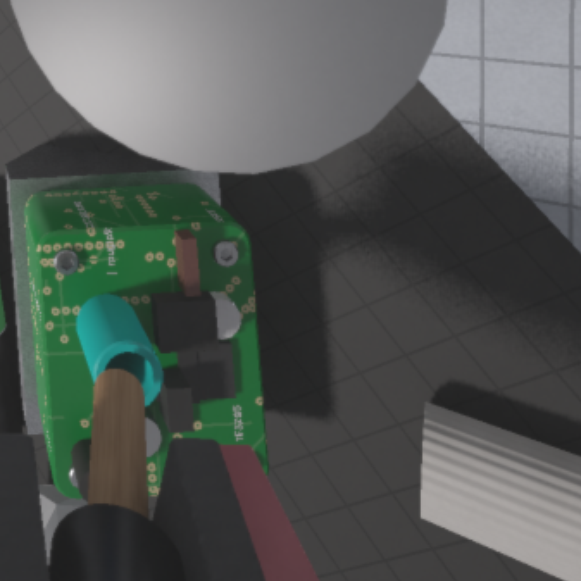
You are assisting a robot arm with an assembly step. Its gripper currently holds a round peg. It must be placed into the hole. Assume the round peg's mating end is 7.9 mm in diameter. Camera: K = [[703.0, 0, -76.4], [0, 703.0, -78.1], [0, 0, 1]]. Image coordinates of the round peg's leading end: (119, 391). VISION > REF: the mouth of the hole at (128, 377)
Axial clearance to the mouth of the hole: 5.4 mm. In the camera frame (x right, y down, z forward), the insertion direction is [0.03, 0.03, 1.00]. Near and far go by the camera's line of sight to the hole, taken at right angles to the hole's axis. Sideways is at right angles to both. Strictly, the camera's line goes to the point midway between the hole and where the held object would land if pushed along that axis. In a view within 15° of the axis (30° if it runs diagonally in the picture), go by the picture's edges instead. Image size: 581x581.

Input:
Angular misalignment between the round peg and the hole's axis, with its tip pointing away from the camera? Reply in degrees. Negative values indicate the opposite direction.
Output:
0
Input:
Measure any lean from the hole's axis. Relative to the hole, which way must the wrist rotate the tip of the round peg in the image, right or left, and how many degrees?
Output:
Left, 15 degrees
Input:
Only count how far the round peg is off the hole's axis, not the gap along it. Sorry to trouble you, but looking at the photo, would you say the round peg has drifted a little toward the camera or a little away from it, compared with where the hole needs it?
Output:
toward
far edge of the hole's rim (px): (138, 400)
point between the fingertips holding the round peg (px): (91, 492)
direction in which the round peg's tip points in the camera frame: [0.27, -0.08, 0.96]
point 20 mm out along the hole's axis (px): (165, 464)
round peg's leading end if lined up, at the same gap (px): (137, 397)
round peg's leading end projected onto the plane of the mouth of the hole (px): (111, 371)
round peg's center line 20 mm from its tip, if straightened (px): (155, 486)
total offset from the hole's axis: 3 mm
